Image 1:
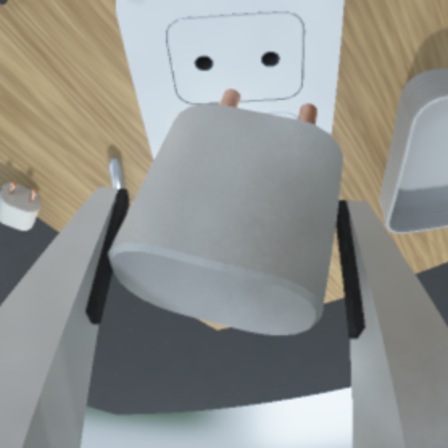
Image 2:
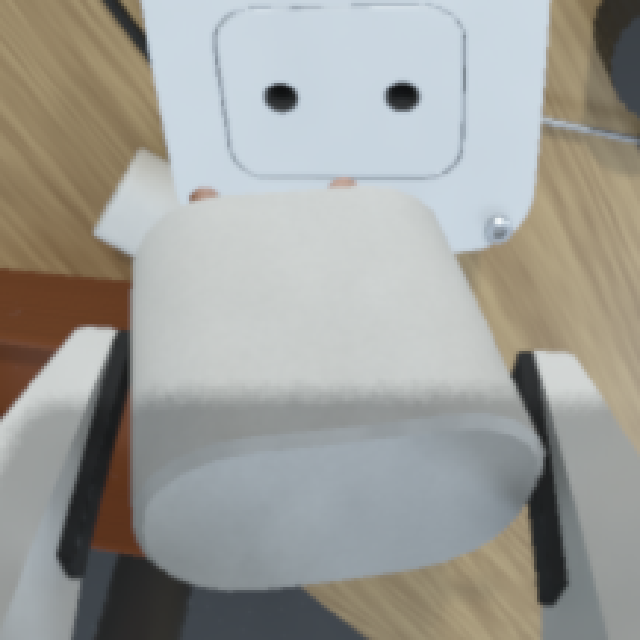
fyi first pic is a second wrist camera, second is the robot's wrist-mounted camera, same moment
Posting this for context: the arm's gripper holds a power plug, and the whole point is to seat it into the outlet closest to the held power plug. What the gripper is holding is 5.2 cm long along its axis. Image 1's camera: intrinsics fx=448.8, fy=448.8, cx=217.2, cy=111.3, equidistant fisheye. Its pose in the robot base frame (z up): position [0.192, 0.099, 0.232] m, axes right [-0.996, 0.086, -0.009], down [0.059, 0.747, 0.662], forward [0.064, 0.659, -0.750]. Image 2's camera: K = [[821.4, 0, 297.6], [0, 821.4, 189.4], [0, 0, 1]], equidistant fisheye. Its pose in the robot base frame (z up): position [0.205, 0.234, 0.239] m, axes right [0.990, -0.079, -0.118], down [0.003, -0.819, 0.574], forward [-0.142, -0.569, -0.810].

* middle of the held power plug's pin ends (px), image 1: (270, 101)
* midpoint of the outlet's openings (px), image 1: (237, 61)
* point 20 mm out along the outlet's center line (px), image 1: (239, 107)
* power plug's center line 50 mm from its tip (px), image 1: (214, 287)
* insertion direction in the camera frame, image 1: [0.01, -0.66, 0.75]
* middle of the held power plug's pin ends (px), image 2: (273, 193)
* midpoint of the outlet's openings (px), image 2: (341, 97)
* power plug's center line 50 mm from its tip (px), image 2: (341, 500)
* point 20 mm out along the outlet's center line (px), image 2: (330, 168)
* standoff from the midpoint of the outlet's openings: 21.9 mm
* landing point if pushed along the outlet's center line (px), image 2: (293, 113)
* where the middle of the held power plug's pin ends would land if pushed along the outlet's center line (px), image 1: (264, 51)
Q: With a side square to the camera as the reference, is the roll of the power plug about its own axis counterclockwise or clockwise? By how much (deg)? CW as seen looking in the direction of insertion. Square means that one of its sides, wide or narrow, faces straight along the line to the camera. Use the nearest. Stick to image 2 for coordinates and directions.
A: clockwise, 10°
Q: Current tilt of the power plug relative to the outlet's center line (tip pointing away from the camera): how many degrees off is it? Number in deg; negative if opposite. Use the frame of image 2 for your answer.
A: 4
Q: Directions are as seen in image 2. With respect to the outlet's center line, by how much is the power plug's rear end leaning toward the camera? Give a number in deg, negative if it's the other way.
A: 4
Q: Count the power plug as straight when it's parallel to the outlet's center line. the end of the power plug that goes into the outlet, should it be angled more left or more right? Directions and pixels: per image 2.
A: right
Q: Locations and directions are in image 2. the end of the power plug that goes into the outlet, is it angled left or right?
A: left
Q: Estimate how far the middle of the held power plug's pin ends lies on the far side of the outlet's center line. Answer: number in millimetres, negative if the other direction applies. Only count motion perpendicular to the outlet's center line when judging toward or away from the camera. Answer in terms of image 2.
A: 4.6
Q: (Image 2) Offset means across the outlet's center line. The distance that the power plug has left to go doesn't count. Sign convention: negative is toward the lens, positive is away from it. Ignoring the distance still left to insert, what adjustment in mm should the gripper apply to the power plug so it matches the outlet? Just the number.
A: -4.6
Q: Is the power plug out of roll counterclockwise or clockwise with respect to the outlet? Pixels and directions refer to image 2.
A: clockwise
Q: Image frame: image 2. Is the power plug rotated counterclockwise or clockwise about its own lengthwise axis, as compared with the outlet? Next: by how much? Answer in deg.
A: clockwise, 6°
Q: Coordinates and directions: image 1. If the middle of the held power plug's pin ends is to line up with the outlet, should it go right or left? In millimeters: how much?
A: left, 7.9 mm
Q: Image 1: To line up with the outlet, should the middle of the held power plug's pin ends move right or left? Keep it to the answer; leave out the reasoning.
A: left
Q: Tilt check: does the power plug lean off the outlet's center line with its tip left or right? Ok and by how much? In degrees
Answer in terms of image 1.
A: right, 15°
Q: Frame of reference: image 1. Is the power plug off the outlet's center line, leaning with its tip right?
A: yes
